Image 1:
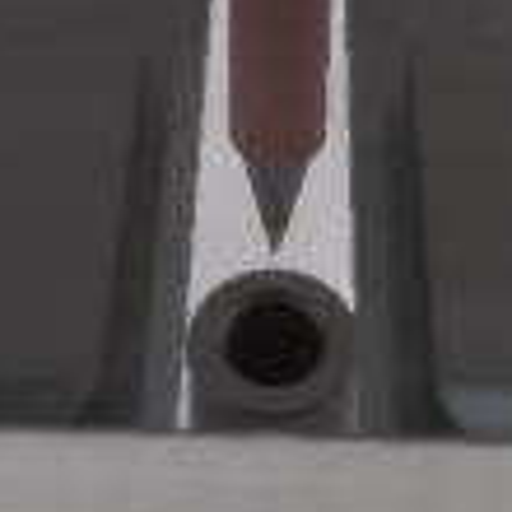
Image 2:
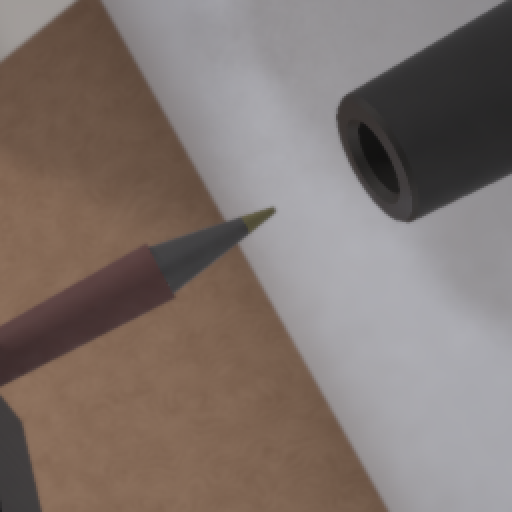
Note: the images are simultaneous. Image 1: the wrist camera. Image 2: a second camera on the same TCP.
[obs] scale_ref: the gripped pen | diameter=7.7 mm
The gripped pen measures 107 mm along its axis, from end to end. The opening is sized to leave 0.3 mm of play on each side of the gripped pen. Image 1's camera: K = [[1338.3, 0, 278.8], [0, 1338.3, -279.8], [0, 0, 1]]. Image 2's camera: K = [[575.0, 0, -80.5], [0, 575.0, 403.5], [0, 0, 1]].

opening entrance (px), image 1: (273, 336)
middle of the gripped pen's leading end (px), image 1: (274, 250)
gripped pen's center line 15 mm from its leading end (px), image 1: (277, 114)
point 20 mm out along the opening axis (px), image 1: (277, 163)
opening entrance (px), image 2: (372, 162)
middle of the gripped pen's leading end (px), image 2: (275, 209)
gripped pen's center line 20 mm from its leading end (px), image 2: (109, 298)
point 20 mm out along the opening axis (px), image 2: (181, 263)
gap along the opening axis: 9 mm
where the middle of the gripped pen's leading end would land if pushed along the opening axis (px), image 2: (367, 159)
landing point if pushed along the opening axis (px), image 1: (273, 325)
